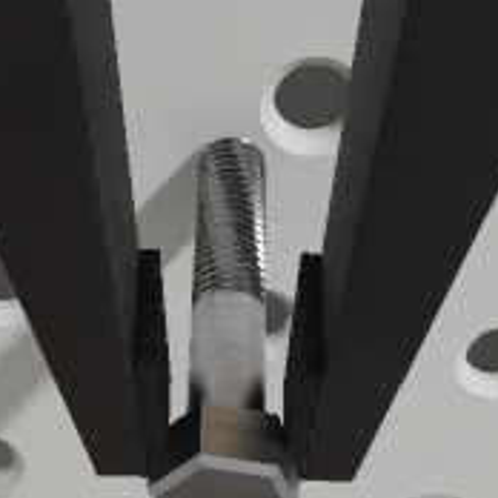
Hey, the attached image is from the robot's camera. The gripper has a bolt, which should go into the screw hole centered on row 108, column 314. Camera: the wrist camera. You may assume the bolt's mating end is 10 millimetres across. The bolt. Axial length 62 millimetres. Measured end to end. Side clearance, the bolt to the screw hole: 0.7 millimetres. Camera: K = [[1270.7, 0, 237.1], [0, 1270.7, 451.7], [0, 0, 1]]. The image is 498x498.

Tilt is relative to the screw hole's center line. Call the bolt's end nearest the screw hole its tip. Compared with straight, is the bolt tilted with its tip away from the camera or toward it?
It's tilted with its tip toward the camera.
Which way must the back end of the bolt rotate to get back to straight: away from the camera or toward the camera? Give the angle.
Toward the camera, 8°
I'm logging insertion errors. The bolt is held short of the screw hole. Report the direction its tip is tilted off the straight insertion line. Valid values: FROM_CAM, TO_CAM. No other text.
TO_CAM
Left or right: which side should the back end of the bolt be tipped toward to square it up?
Right
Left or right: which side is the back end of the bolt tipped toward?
Left
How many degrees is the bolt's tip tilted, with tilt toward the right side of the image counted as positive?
2°
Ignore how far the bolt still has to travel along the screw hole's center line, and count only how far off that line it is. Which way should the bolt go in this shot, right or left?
It should go right.
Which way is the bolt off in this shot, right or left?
It's off to the left.
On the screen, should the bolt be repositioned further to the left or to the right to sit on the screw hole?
It should be repositioned further to the right.
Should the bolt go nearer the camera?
Yes
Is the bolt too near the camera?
No
